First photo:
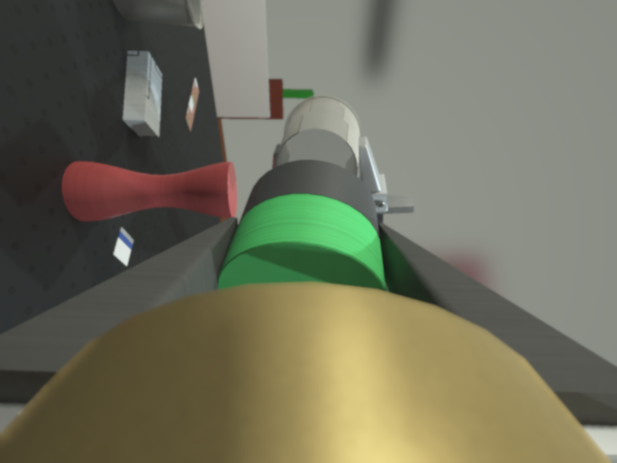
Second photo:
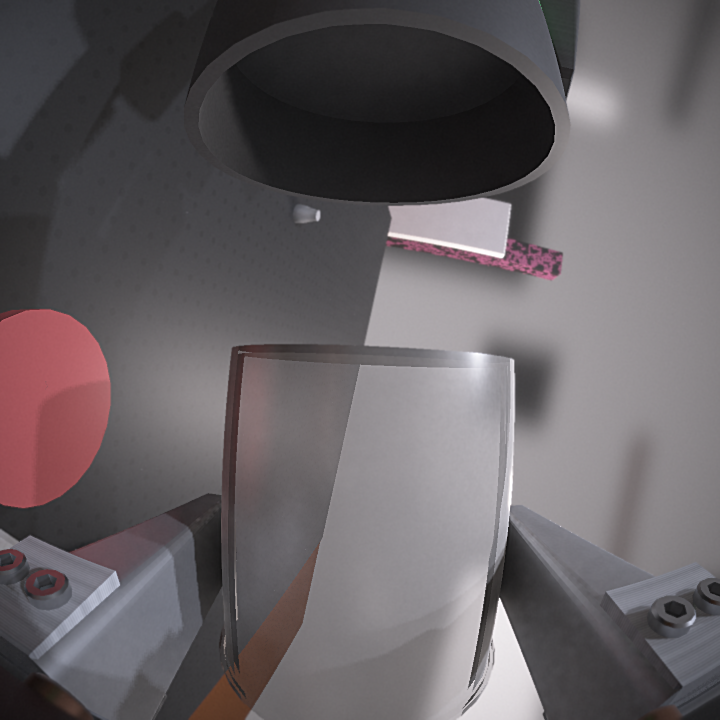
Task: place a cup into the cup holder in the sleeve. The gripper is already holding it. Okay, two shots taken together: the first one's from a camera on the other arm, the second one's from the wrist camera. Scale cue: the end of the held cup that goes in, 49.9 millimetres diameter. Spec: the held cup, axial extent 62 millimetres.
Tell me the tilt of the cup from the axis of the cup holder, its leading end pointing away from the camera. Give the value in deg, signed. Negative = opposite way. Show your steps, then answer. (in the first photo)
Leading end at (316,170)
50 mm back along its center line: (321,141)
If it were straight, that would be at (320,133)
The difference has a component of 7.9 px further from the camera
At about 1.29 px/mm, that's 7.9 / 1.29 = 6.1 mm
Its rear end leans asin(6.1 / 50) = 7° that way, so its leading end points nearer to the camera
Final answer: -7
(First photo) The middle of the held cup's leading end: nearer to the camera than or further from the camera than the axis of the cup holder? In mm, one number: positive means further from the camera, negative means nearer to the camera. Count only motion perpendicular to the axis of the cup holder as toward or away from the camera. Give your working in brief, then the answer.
The first photo: leading end at (316,170), cup holder at (311,216)
The second photo: leading end at (372,356), cup holder at (376,147)
Let g be the gap along the axis, d the offset away from the first photo's camera, and s the offset to the right in the first photo
s ≈ -0.5 mm
In the first photo it looks 28.3 mm out along the axis: 0.64 g - 0.76 d = 28.3
In the second photo it looks 35.8 mm out along the axis: 0.88 g - 0.46 d - 0.11 s = 35.8
Solving: g = 37.8 mm, d = -5.4 mm
Final answer: -5.4
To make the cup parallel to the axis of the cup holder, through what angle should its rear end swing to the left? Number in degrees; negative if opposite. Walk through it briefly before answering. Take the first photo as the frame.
Leading end at (316,170)
50 mm back along its center line: (321,141)
If it were straight, that would be at (320,133)
The difference has a component of 1.8 px to the right
At about 1.37 px/mm, that's 1.8 / 1.37 = 1.3 mm
Its rear end leans asin(1.3 / 50) = 1° that way, so its leading end points to the left
Final answer: 1
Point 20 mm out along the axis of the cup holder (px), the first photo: (313,194)
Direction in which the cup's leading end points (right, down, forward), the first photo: [-0.10, 0.58, -0.81]
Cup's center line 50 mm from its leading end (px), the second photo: (360,599)
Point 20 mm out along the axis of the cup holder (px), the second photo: (372,252)
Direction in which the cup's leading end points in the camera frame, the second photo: [0.05, -1.00, 0.04]
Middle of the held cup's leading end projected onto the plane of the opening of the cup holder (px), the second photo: (379,159)
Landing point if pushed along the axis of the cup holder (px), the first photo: (311,209)
